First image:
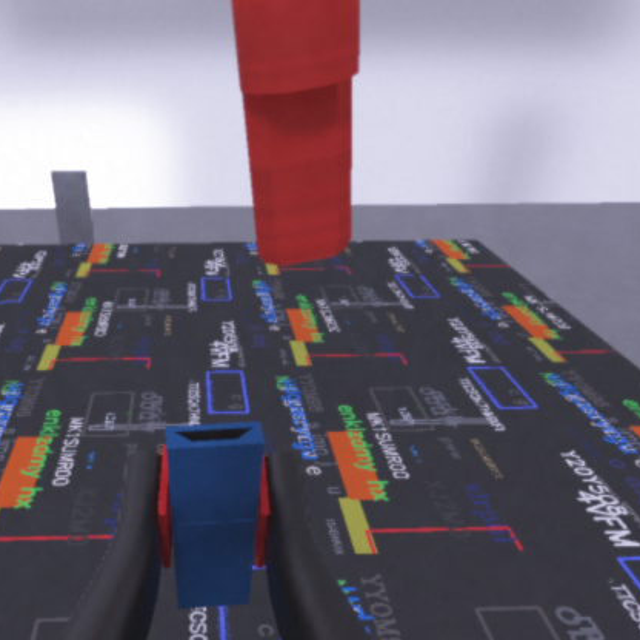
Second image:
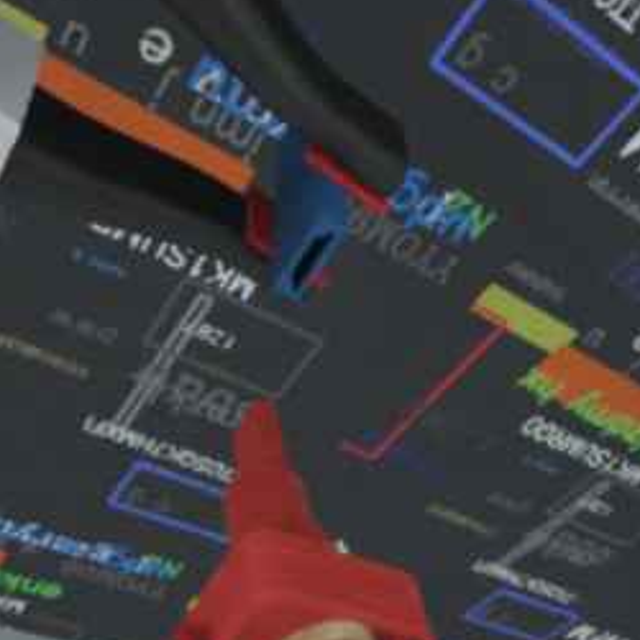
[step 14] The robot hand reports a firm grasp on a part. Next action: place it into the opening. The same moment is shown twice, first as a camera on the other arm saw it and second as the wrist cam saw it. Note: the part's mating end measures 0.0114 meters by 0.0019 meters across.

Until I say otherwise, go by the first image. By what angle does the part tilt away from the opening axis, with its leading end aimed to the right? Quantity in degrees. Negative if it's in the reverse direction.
9
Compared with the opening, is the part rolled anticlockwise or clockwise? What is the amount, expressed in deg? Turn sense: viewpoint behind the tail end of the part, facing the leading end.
anticlockwise, 1°
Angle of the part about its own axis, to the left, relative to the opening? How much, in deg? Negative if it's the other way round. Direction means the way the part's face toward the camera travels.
-1
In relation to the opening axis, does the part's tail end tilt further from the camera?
yes
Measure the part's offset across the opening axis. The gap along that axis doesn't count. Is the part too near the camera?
Yes
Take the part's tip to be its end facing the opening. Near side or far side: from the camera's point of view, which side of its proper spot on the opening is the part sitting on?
Near side
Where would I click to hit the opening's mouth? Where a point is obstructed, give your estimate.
[214, 434]
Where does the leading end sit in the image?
[306, 258]
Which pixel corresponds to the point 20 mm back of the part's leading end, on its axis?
[297, 61]
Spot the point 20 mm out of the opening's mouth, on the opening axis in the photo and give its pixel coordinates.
[215, 331]
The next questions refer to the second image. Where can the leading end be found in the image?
[247, 420]
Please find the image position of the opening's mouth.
[308, 259]
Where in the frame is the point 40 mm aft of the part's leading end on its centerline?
[285, 607]
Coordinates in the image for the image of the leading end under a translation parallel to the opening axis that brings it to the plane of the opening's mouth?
[255, 295]
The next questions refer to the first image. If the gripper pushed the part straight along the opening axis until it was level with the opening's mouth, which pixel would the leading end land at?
[281, 449]
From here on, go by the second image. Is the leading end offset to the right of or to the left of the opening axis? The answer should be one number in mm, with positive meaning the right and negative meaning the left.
-8.9
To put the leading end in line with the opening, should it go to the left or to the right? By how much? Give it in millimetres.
right, 8.9 mm
